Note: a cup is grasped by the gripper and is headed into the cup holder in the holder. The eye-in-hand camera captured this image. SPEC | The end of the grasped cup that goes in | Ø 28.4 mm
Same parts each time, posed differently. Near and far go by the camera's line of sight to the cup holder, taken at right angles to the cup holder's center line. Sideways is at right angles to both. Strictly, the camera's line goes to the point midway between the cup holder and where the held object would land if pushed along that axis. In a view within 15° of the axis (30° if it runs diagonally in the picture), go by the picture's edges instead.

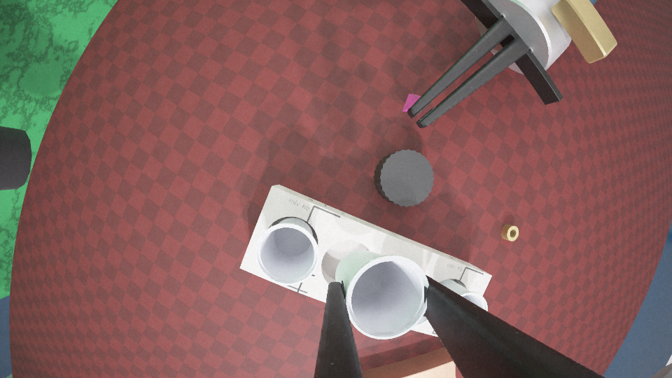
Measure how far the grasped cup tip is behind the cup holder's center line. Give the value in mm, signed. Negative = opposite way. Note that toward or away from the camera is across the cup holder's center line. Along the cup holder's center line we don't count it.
-3
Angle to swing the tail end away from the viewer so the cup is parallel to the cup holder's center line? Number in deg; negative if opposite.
+4.6
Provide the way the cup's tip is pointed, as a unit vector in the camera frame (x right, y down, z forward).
[-0.16, 0.08, 0.98]

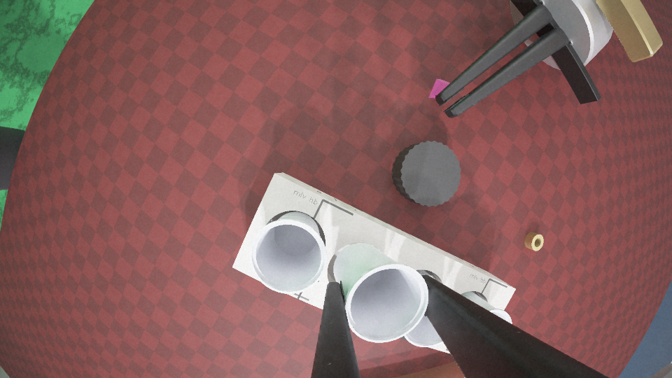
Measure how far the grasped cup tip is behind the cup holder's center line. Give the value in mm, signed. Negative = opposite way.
-4
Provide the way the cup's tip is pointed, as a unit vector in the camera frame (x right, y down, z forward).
[-0.17, -0.06, 0.98]

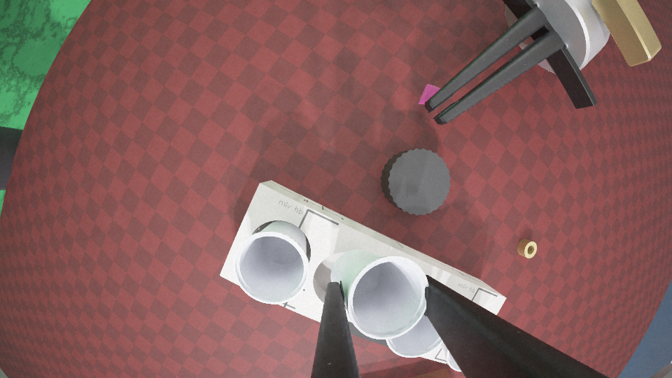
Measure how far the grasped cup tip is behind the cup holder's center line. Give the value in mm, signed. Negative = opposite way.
-3
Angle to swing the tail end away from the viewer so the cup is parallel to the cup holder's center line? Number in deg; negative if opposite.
+5.2
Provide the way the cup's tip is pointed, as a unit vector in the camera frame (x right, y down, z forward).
[-0.22, 0.07, 0.97]

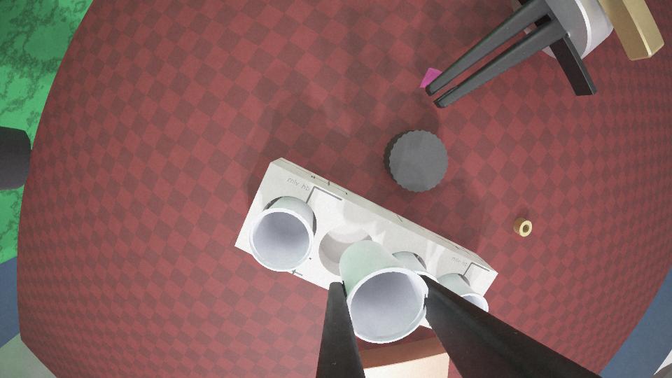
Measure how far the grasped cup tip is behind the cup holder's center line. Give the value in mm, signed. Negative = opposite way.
0
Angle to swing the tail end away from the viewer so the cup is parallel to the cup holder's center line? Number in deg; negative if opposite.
+2.6
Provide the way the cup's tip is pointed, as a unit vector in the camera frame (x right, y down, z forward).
[-0.10, -0.12, 0.99]
